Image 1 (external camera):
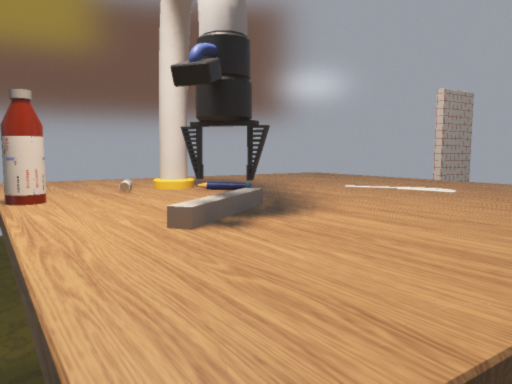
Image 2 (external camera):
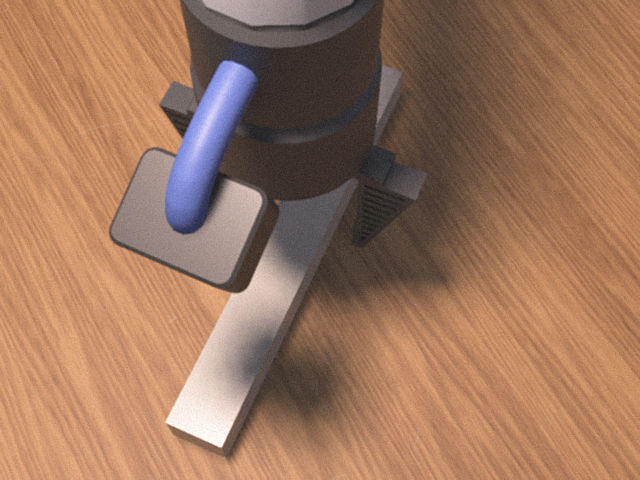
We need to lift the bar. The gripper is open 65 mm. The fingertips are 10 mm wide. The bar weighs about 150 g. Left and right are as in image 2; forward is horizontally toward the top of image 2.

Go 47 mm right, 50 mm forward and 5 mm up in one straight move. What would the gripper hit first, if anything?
Nothing
